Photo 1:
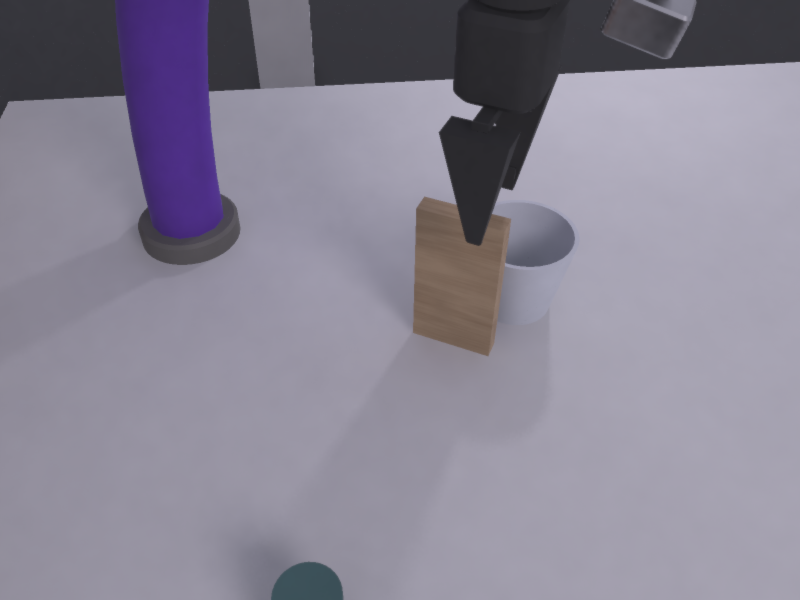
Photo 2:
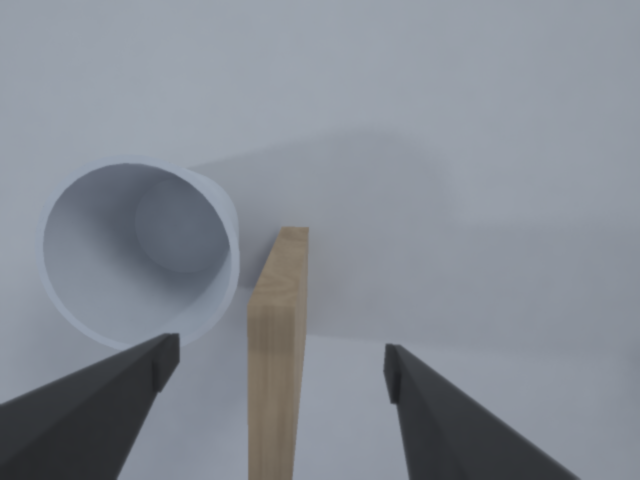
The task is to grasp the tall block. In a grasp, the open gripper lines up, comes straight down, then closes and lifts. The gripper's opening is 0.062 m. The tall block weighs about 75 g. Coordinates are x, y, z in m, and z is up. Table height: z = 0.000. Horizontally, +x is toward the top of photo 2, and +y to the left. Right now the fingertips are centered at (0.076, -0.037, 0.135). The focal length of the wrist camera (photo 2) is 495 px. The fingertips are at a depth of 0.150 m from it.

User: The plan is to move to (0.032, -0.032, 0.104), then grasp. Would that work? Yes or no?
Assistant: Yes

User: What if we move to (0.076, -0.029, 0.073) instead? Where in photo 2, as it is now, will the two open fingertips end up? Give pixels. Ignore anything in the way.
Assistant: (203, 283) and (348, 290)
